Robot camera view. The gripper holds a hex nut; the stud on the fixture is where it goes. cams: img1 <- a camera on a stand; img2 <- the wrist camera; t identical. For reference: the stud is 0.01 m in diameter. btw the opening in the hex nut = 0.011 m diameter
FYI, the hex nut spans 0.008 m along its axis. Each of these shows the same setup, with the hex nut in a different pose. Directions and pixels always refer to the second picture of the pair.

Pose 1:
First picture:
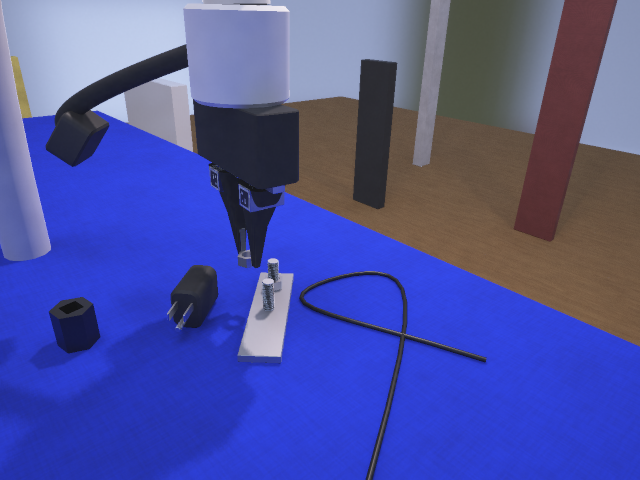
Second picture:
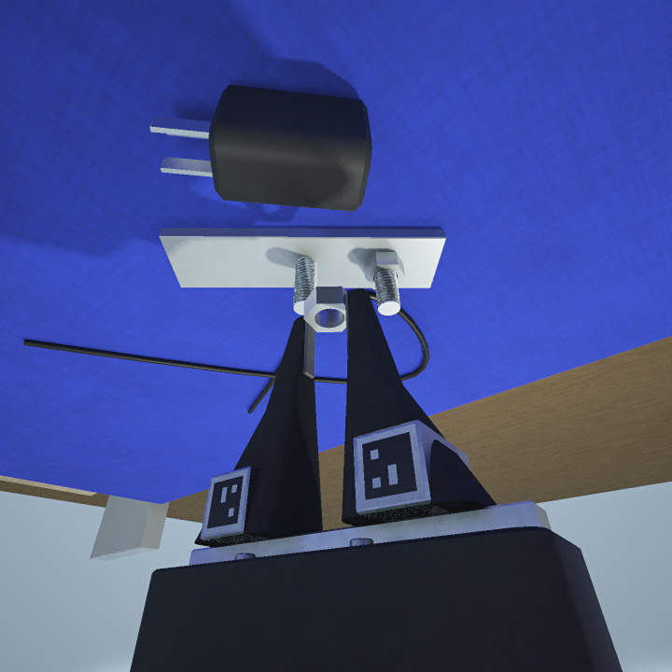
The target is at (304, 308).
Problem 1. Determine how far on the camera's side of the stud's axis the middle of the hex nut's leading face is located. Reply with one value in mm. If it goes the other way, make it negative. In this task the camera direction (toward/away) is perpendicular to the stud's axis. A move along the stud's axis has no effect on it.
17

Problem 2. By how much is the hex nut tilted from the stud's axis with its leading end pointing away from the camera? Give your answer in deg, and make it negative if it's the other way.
1

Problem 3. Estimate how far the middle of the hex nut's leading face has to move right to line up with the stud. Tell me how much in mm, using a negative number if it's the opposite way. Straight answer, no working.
-10

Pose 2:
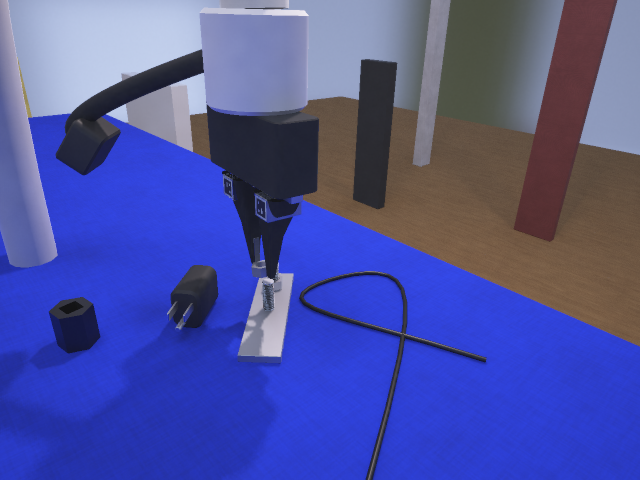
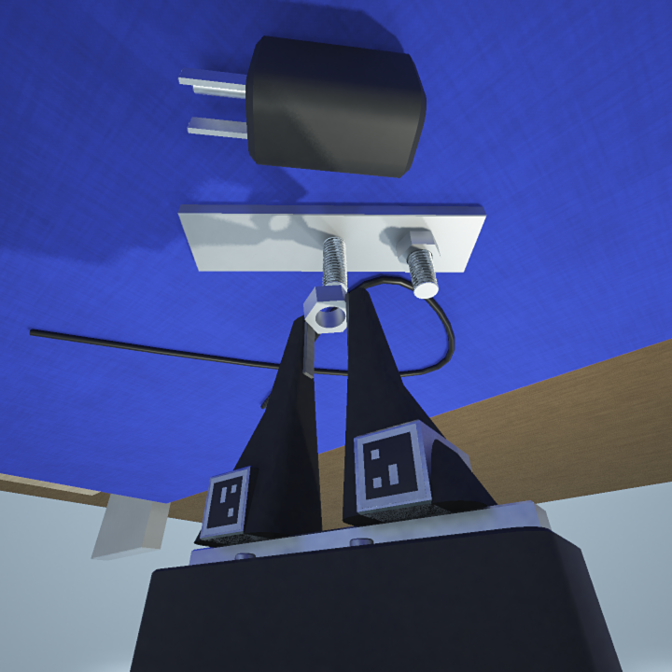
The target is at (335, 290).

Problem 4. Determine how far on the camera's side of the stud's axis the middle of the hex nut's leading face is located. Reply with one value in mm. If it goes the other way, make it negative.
3

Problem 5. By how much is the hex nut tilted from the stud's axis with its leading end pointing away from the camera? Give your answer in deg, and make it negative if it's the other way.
6

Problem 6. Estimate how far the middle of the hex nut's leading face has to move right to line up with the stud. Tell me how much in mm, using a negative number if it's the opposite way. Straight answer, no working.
3

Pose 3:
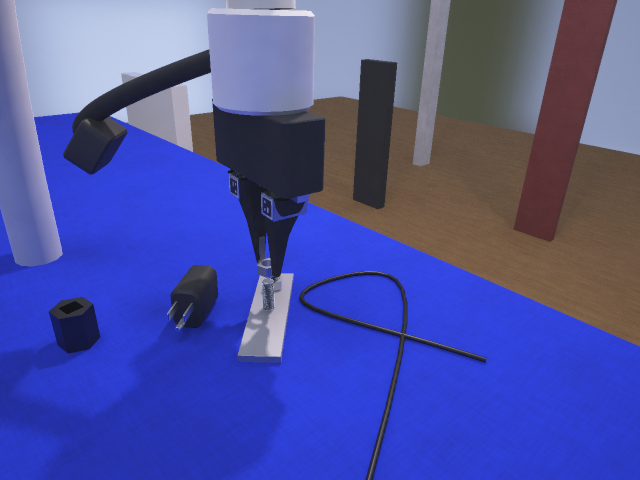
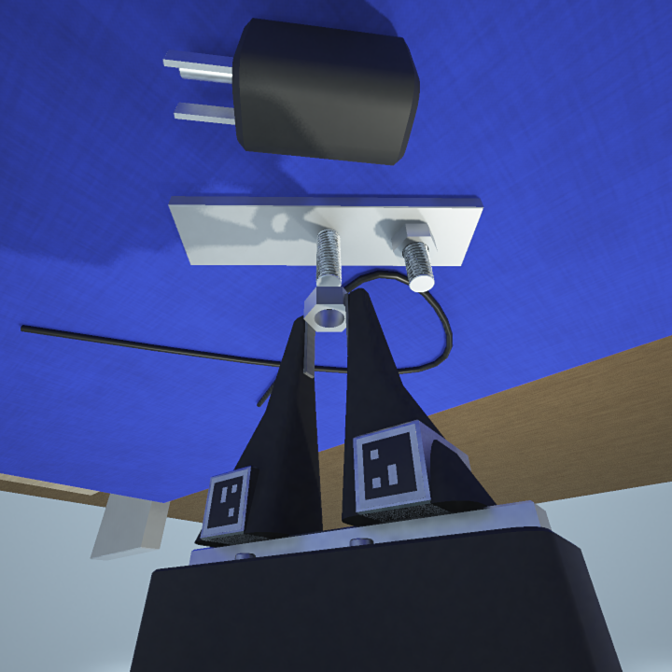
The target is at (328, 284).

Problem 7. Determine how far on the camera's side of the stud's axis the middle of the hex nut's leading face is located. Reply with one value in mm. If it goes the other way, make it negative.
0

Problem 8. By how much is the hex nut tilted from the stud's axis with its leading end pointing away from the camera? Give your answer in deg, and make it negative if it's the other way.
0

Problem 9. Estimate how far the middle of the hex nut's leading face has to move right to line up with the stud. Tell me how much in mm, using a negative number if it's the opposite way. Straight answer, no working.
0

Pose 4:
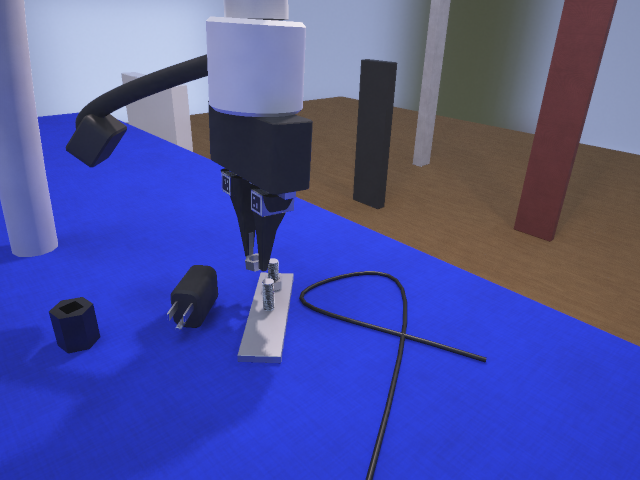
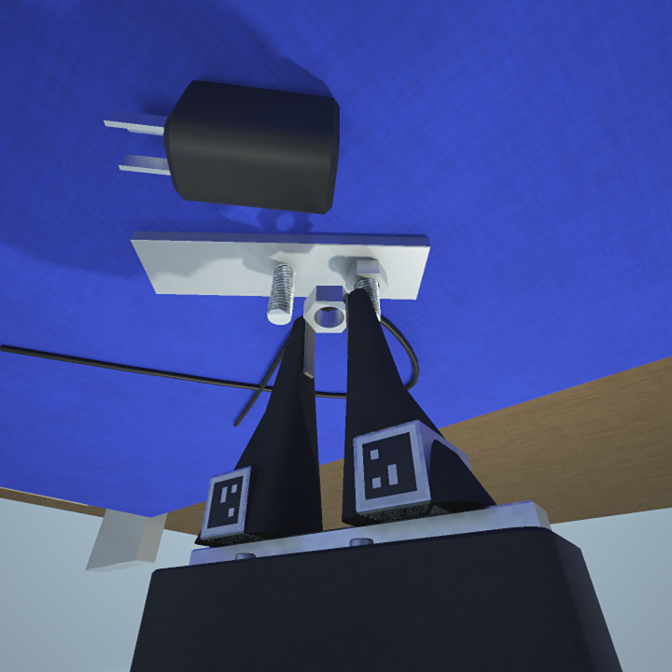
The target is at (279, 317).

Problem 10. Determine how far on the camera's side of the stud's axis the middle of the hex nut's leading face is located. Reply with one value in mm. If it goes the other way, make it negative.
14

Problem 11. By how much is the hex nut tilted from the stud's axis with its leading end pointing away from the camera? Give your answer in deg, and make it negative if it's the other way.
4

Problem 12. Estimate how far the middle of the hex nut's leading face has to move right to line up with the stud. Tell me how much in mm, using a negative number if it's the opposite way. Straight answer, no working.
-19

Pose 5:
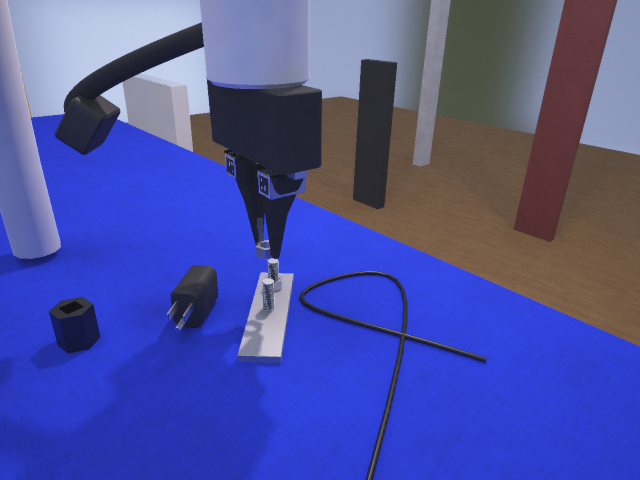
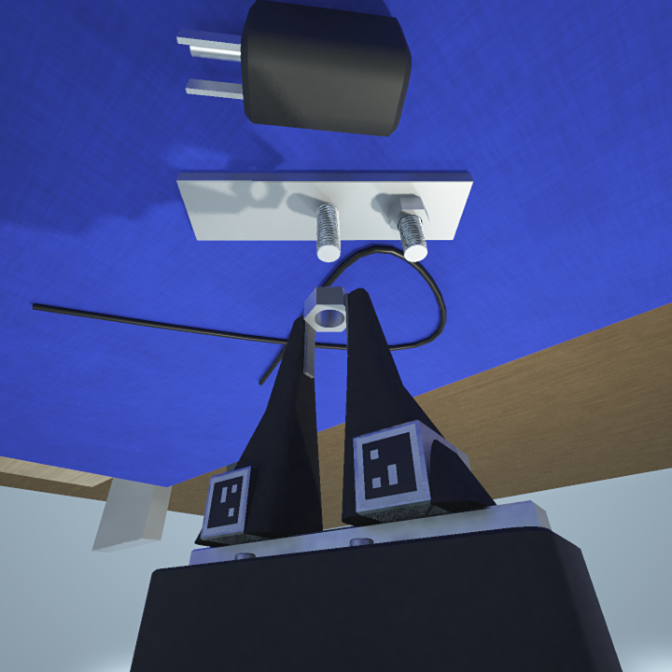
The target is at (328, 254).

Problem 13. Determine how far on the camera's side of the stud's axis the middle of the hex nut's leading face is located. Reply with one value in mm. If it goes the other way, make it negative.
0

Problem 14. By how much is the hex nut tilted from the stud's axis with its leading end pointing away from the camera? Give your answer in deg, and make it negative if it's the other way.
0

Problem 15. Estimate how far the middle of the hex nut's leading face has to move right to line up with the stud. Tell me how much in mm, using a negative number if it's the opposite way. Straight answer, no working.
0

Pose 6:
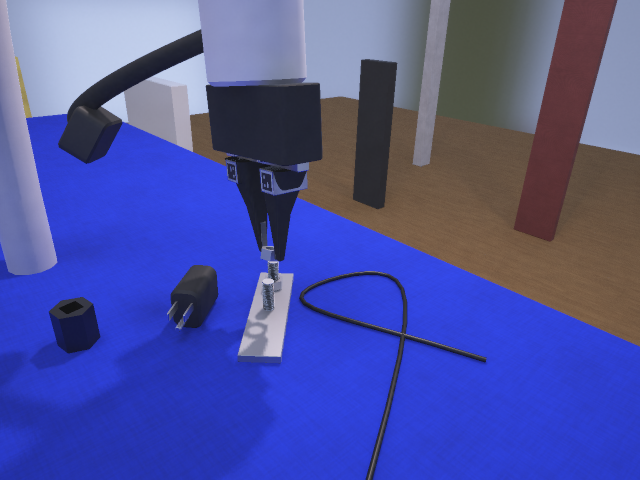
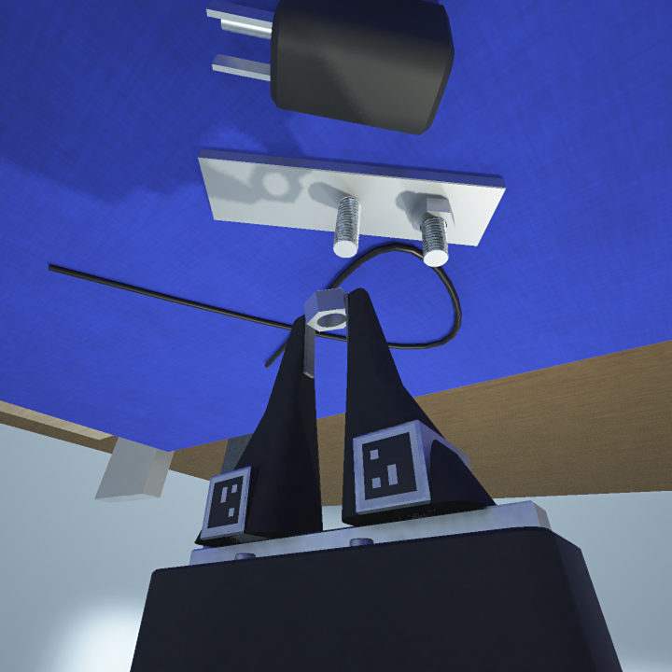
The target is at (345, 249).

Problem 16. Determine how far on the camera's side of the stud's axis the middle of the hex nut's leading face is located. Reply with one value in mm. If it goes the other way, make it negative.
-3

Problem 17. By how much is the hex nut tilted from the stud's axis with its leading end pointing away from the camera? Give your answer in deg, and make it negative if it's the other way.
-7

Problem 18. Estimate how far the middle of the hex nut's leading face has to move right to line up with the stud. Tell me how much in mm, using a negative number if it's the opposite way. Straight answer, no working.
4
